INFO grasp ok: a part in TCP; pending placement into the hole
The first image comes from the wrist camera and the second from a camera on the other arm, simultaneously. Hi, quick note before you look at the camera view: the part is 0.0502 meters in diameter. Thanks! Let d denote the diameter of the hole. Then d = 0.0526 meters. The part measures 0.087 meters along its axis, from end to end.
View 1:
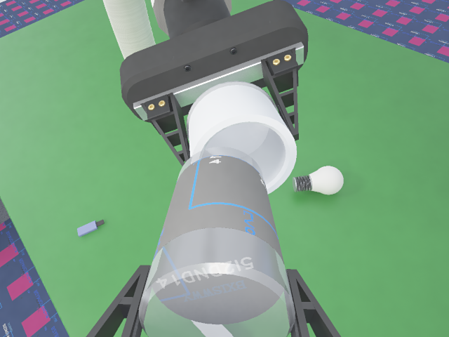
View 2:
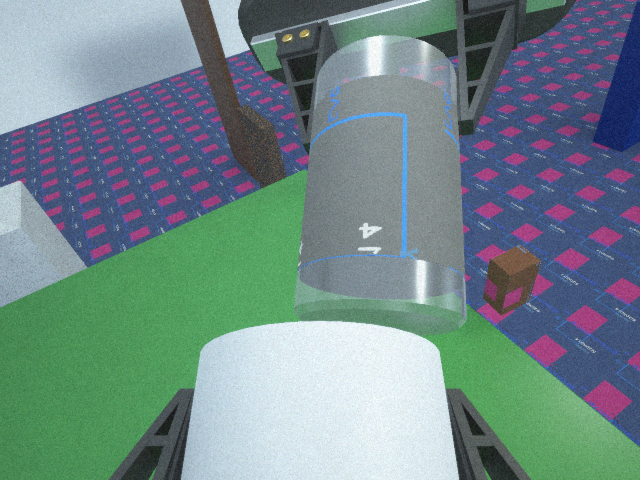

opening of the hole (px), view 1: [244, 163]
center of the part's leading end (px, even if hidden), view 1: [221, 184]
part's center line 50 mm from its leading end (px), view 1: [219, 244]
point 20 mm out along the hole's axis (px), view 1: [251, 184]
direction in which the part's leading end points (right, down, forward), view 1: [0.01, -0.46, 0.89]
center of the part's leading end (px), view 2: [377, 324]
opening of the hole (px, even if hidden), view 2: [320, 362]
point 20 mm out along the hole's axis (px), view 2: [320, 296]
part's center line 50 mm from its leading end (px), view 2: [381, 175]
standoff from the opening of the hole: 11.5 mm
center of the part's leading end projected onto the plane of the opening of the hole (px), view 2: [380, 363]
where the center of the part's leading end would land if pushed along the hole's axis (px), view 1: [218, 172]
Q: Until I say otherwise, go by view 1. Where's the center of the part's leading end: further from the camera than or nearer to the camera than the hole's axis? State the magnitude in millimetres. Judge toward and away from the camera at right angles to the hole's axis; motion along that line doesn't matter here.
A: further, 2.3 mm
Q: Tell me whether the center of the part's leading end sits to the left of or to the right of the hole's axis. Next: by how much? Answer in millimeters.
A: left, 16.8 mm
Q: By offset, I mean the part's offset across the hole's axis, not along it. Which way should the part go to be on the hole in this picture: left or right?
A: right
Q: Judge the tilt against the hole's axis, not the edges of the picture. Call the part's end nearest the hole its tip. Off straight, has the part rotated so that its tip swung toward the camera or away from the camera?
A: Away from the camera
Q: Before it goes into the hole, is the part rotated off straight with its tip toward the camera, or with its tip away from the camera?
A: It's rotated with its tip away from the camera.
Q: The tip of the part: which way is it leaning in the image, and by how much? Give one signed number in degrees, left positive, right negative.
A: -6°
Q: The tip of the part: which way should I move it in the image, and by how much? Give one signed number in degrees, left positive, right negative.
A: 6°
